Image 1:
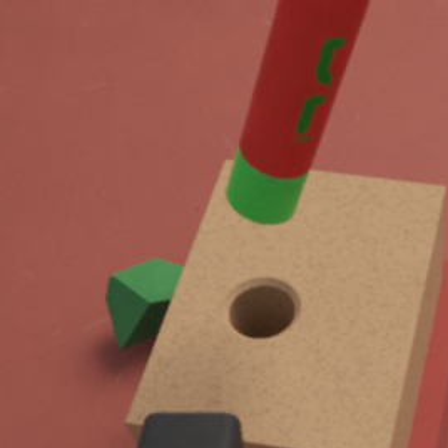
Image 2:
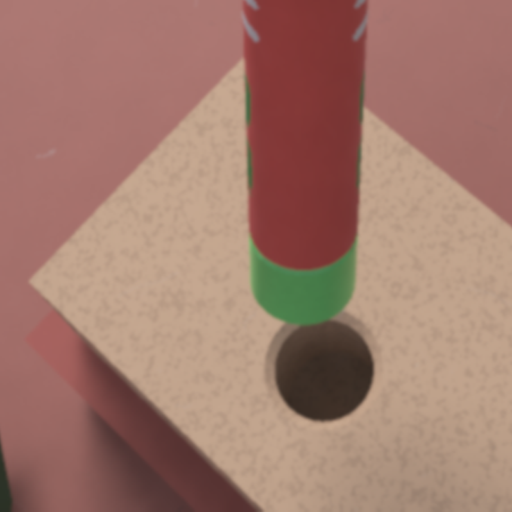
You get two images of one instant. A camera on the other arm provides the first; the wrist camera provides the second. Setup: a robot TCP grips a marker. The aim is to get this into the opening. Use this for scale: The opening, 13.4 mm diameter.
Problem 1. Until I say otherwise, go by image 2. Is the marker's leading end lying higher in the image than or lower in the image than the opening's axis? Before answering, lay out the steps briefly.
Lower end at (302, 284), opening at (323, 368)
Gap along the axis ≈ 27.8 mm
Pushed straight in, it lands at (323, 339)
Its miss has a component of 29.0 px toward the top of the picture
Scale that way ≈ 7.65 px/mm
Offset = 29.0 / 7.65 = 3.8 mm
=> Higher
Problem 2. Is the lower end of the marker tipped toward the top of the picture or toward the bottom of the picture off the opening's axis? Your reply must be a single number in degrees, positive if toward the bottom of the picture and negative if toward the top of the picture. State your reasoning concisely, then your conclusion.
Lower end at (302, 284)
30 mm back along its center line: (304, 118)
If it were straight, that would be at (274, 207)
The difference has a component of 94.6 px toward the top of the picture
At about 9.16 px/mm, that's 94.6 / 9.16 = 10.3 mm
Its top leans asin(10.3 / 30) = 20° that way, so its lower end points toward the bottom of the picture
=> 20
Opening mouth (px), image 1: (261, 308)
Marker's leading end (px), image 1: (260, 203)
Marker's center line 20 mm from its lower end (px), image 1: (288, 112)
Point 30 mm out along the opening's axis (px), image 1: (239, 203)
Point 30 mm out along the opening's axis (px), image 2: (301, 311)
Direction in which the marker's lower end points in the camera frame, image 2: [-0.01, 0.76, 0.65]
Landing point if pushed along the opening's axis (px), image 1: (278, 299)
